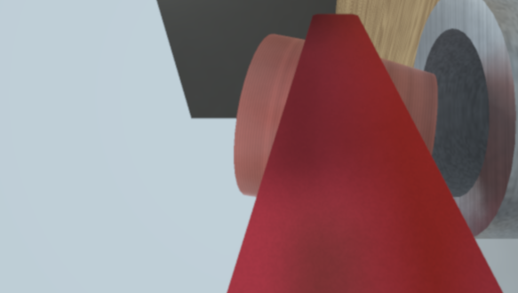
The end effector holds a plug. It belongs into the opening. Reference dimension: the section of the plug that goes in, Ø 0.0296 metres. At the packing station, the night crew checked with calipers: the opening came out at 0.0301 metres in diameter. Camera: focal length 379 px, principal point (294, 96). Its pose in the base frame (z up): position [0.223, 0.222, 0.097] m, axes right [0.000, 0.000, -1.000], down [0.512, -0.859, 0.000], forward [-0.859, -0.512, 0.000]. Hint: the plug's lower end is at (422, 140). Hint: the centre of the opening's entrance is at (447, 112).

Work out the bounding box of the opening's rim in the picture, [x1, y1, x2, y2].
[419, 28, 489, 196]
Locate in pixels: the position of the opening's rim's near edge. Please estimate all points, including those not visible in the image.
(489, 108)
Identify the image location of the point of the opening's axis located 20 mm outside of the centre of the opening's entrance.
(337, 112)
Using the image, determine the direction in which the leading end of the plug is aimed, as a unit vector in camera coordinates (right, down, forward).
[0.97, 0.15, -0.20]
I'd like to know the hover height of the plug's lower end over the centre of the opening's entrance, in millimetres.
4.8
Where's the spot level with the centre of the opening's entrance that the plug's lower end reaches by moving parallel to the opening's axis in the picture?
(448, 140)
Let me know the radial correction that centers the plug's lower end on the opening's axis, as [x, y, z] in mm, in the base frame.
[-3.3, 4.0, 0.0]
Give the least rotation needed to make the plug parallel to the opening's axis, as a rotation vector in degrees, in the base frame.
[2, 14, 0]
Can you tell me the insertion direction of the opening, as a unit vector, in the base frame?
[0.00, 0.00, -1.00]
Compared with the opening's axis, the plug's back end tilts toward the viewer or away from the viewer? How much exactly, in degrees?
11° away
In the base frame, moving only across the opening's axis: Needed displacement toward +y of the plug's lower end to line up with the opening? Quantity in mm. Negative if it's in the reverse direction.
+4.0
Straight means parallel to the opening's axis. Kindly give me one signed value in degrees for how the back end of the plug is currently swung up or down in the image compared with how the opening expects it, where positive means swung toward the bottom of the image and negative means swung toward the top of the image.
-9°
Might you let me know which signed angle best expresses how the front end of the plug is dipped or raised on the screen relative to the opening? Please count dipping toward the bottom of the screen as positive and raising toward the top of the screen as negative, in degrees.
+9°
